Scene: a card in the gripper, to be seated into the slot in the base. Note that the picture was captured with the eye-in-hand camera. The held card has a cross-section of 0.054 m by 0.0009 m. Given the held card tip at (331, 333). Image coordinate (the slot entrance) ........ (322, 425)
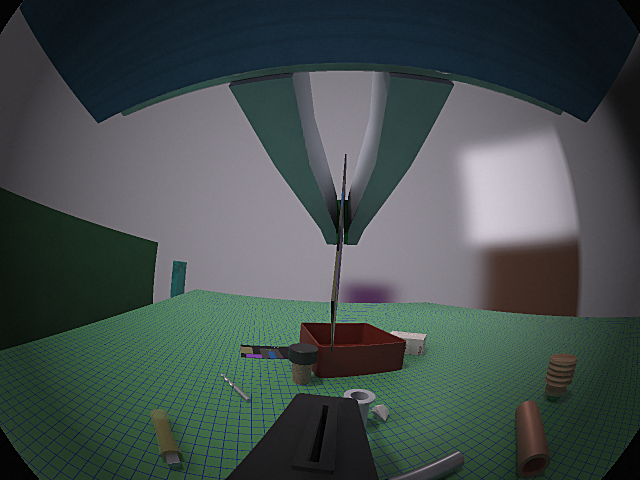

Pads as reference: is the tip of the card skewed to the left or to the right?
Left
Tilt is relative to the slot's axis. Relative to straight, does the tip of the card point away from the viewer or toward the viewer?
toward
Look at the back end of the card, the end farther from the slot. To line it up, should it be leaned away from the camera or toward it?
Toward it
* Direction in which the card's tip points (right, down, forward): [-0.12, 0.71, -0.69]
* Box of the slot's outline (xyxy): [309, 403, 328, 461]
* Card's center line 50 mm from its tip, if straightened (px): (342, 214)
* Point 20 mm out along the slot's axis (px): (327, 376)
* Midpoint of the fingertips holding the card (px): (342, 228)
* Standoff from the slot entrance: 36 mm
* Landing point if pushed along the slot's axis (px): (321, 422)
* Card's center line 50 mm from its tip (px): (341, 236)
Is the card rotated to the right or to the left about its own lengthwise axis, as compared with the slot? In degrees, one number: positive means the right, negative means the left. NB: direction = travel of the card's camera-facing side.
0
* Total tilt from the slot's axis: 20°
